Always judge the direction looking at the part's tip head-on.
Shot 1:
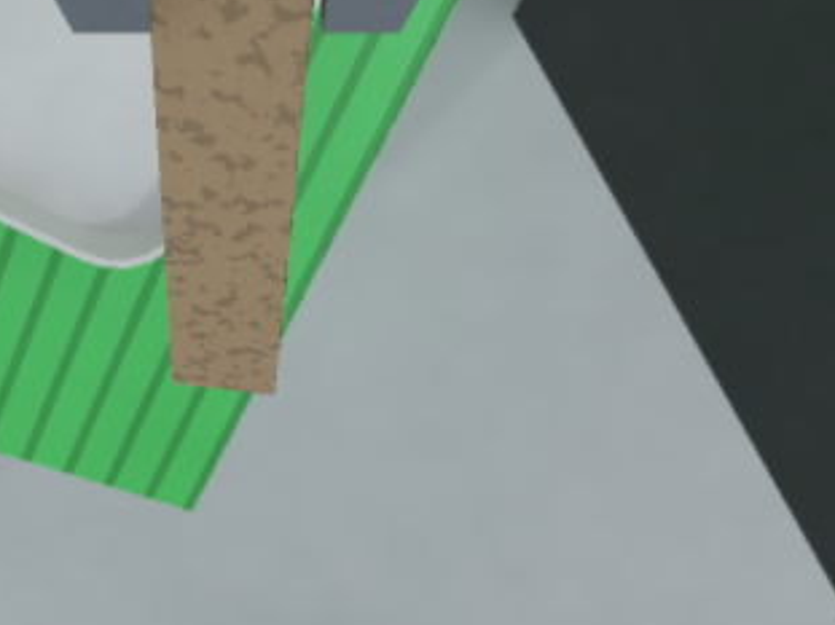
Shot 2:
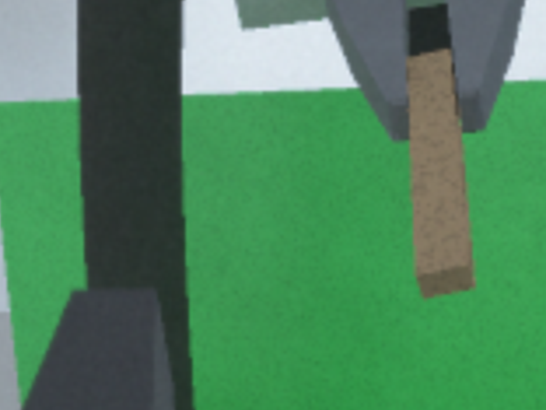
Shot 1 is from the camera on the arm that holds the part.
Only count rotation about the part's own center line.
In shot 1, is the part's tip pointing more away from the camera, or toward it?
away

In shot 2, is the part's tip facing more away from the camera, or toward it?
toward

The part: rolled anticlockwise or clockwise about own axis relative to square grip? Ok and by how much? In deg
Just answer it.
7° anticlockwise
